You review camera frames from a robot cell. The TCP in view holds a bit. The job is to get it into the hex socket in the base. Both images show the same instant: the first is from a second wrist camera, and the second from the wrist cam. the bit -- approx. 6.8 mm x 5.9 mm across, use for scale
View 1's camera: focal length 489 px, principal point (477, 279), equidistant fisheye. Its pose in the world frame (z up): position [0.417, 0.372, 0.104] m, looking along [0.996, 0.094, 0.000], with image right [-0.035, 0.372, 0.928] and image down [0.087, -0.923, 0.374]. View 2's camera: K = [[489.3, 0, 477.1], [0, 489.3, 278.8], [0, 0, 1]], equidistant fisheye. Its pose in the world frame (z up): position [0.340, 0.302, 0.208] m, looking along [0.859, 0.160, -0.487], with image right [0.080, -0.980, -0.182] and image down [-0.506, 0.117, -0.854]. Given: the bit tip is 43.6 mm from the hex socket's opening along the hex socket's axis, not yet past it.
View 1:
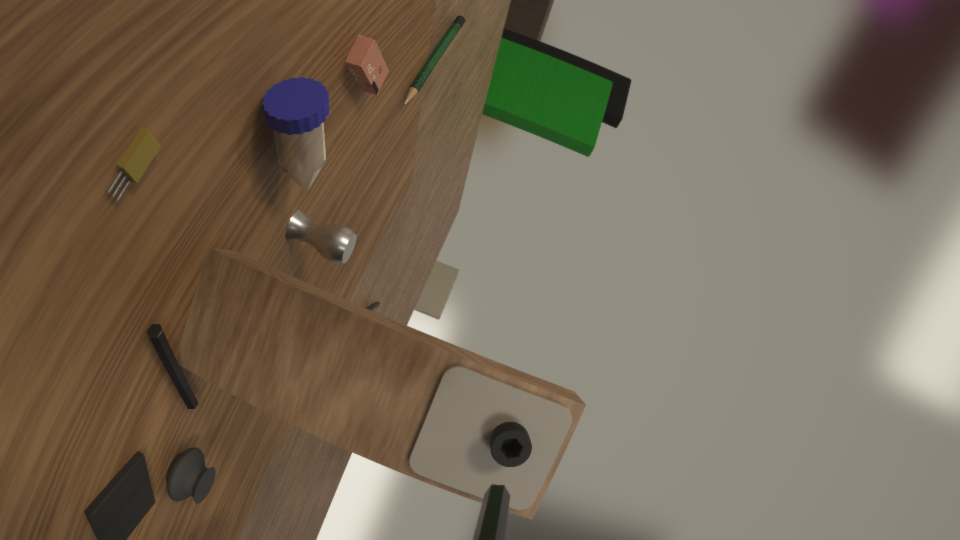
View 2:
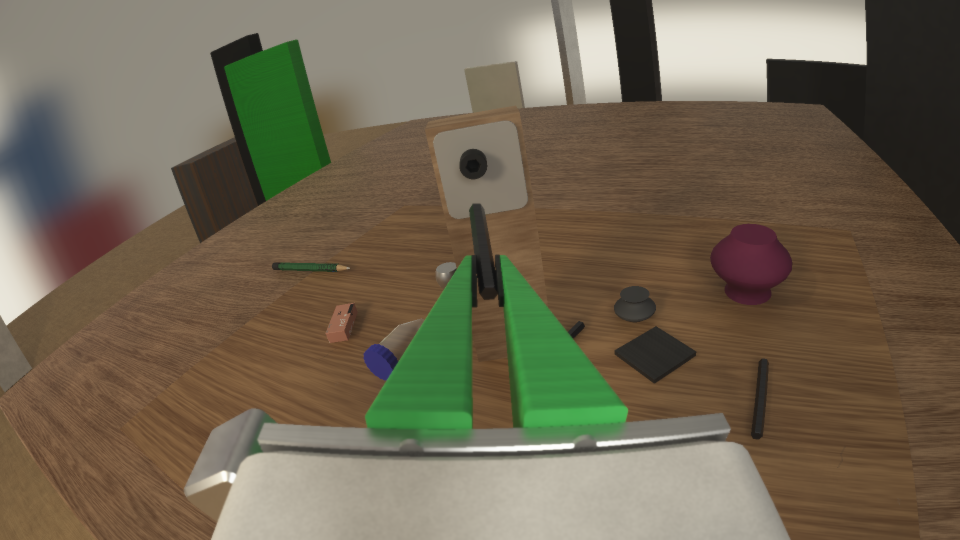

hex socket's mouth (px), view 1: (511, 448)
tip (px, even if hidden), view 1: (497, 494)
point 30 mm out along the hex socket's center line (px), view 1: (518, 482)
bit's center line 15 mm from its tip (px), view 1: (492, 519)
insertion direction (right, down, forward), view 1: [0.00, 0.00, 1.00]
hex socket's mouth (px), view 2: (473, 166)
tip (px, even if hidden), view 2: (476, 209)
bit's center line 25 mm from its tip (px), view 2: (480, 237)
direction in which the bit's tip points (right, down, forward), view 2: [-0.07, -0.58, 0.81]
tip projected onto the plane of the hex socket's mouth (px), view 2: (475, 179)
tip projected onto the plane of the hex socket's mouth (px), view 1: (492, 441)
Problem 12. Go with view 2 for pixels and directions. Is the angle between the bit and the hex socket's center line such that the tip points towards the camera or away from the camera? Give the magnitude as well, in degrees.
6° towards
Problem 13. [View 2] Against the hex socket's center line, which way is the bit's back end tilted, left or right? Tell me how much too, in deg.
3° right
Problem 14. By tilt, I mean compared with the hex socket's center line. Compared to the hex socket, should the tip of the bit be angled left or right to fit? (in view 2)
Right.
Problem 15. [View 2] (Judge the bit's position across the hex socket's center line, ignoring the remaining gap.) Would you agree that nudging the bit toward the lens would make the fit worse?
No
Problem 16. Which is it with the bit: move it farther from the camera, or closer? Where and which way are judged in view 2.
Move it closer to the camera, 7 mm.
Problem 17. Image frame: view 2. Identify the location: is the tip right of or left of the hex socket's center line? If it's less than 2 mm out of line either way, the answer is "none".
none
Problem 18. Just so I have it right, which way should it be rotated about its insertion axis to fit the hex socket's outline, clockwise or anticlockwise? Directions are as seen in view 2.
Anticlockwise
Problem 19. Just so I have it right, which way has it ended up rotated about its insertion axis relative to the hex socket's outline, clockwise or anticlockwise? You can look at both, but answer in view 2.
Clockwise
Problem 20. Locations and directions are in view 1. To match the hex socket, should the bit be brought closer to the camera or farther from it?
Farther
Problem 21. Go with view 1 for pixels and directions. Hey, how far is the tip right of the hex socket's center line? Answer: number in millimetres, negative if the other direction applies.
-6
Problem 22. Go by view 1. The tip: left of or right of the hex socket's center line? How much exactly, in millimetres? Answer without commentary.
6 mm left
